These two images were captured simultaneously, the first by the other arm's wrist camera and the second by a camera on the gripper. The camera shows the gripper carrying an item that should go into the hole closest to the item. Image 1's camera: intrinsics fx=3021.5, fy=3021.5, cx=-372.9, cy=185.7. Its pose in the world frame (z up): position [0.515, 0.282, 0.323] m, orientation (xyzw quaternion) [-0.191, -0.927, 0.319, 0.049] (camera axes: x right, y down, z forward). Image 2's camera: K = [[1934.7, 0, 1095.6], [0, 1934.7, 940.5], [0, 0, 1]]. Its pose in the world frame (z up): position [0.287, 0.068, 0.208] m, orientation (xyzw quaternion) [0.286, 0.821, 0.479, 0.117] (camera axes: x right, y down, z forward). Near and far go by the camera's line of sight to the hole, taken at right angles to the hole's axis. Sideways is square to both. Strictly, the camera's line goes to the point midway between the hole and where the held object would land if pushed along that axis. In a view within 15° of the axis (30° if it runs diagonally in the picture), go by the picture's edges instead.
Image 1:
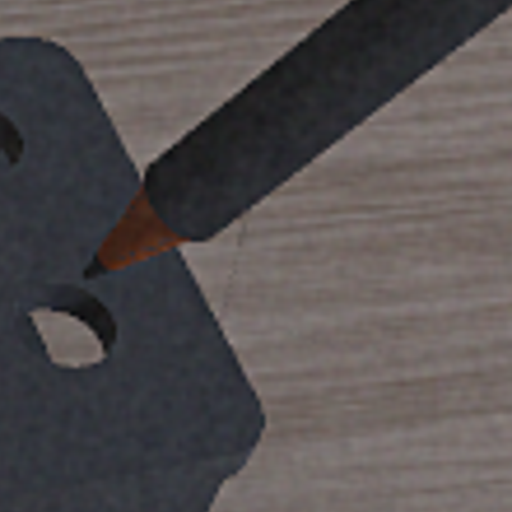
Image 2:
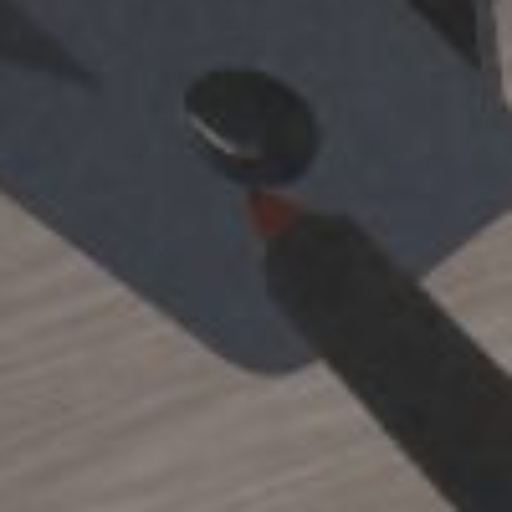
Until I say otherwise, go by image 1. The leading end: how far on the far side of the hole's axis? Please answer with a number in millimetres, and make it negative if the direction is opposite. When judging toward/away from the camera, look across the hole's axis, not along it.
-1
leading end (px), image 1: (85, 276)
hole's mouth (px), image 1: (64, 324)
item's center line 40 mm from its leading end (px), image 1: (341, 73)
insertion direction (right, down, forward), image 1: [-0.14, 0.64, 0.75]
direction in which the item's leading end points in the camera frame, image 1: [-0.53, 0.52, 0.67]
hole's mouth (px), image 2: (250, 129)
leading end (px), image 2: (252, 193)
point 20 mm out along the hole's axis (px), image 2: (246, 257)
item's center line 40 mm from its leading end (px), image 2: (448, 405)
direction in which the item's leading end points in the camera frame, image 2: [-0.60, -0.61, 0.51]
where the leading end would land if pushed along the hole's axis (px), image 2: (253, 136)
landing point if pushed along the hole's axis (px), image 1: (64, 329)
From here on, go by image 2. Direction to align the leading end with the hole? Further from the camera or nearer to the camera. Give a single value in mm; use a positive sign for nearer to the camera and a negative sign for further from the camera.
1
